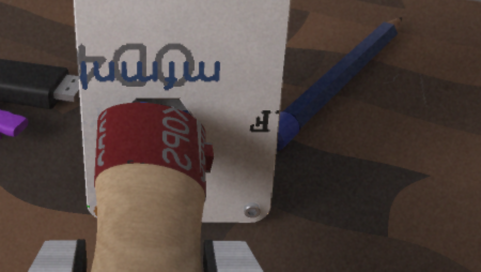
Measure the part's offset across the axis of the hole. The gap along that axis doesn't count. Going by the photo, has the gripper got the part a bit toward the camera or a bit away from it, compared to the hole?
A bit toward the camera, 1 mm.
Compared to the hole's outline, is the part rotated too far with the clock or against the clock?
with
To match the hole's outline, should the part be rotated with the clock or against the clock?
against
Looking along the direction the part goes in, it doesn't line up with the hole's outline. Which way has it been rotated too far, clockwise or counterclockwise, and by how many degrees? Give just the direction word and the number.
clockwise 9
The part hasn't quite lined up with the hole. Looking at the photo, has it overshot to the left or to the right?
It has overshot to the left.
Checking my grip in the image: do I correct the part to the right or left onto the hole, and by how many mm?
Right, 2 mm
